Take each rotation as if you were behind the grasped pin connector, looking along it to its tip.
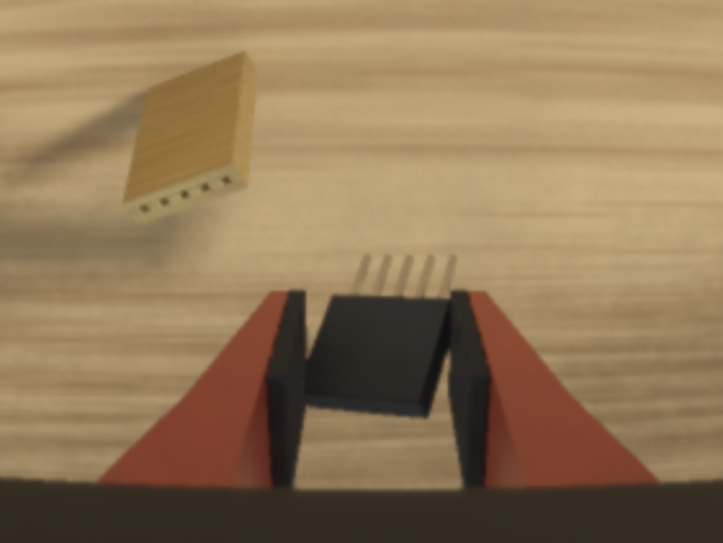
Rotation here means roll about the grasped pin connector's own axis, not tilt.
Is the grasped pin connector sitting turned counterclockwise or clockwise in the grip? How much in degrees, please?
counterclockwise, 20.3°
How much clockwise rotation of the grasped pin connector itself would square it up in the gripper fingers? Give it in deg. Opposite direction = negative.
20.3
